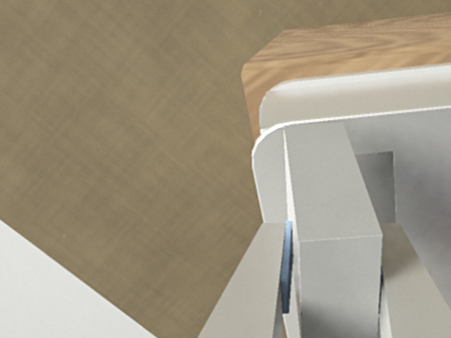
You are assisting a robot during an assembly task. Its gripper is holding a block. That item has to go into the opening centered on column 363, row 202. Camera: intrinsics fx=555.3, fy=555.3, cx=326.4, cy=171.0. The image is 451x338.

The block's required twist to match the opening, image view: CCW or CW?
CCW
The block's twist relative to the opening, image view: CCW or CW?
CW
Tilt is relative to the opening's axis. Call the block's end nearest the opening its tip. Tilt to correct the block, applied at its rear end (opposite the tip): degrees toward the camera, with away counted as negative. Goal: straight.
-3°
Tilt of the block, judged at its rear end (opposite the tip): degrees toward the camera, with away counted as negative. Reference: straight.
3°
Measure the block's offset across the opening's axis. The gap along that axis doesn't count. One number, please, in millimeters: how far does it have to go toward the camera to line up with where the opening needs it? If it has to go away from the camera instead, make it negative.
-17 mm
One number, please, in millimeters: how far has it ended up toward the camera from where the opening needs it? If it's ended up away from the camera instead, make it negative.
+17 mm
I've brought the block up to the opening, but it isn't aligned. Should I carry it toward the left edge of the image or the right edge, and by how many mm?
The right edge, 12 mm
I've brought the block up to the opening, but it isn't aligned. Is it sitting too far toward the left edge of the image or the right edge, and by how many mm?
The left edge, 12 mm
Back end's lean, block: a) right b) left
a
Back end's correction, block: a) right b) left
b
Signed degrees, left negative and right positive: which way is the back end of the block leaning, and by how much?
+6°
